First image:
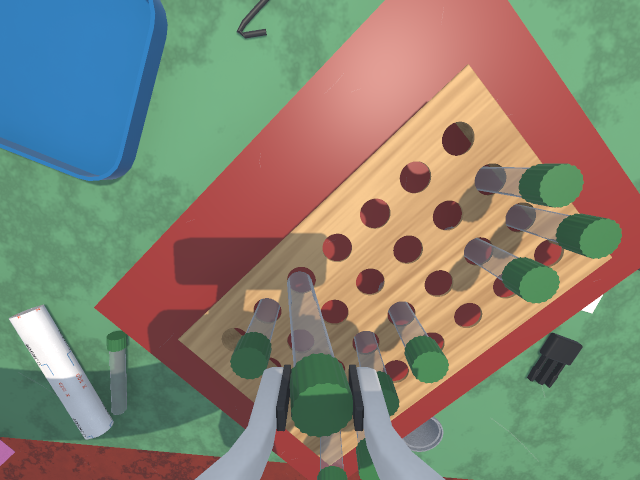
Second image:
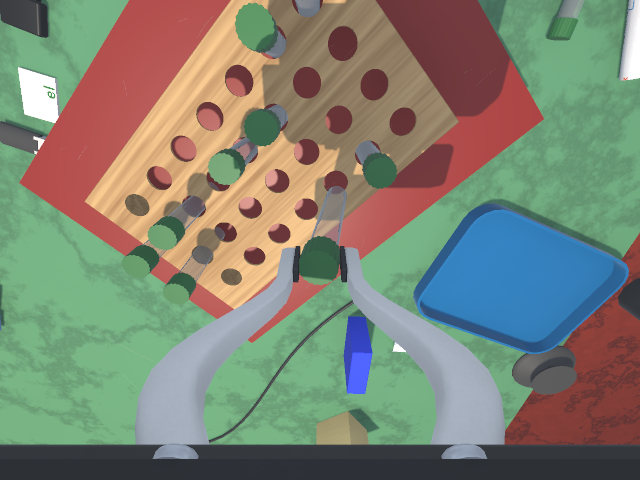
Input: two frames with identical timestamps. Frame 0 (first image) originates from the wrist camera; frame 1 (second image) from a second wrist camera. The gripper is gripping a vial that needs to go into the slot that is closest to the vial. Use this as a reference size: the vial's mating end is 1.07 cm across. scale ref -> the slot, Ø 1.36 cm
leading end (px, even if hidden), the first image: (299, 282)
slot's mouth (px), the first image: (301, 280)
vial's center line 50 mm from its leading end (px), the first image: (312, 351)
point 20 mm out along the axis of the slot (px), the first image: (298, 299)
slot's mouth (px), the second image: (335, 182)
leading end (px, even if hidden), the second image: (336, 195)
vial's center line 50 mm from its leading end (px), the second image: (325, 238)
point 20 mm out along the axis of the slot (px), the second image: (337, 194)
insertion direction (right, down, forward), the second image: [0.00, -0.46, 0.89]
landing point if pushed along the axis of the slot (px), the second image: (335, 188)
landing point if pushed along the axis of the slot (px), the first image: (300, 273)
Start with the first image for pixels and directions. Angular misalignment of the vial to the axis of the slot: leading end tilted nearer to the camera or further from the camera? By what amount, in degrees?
further, 2°
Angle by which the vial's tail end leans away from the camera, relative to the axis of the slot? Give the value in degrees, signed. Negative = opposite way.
-2
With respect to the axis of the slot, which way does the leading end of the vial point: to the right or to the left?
left
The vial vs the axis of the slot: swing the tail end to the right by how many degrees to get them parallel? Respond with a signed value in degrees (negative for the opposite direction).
-8
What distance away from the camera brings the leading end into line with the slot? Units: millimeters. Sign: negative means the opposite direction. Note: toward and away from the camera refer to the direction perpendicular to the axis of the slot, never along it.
3.4
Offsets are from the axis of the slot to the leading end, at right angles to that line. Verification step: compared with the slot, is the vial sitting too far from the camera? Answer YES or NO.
NO
